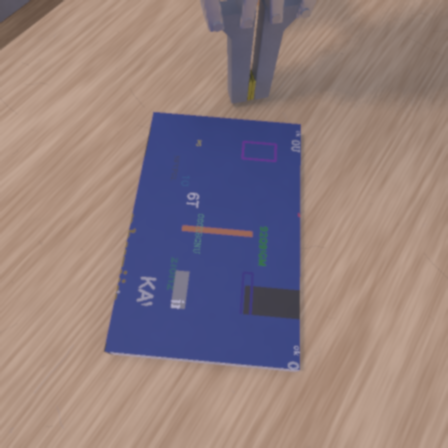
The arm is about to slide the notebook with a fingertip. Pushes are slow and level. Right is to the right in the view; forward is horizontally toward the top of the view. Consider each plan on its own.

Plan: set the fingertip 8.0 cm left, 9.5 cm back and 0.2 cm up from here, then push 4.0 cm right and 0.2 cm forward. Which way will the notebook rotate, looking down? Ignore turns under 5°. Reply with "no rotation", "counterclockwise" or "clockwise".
no rotation

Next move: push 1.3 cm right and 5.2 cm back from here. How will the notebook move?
It slides, and turns clockwise by about 10° (seen from above).

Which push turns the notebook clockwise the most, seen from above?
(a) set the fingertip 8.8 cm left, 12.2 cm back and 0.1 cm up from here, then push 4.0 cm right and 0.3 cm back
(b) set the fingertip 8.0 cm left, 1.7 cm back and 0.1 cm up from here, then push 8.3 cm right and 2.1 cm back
(b)
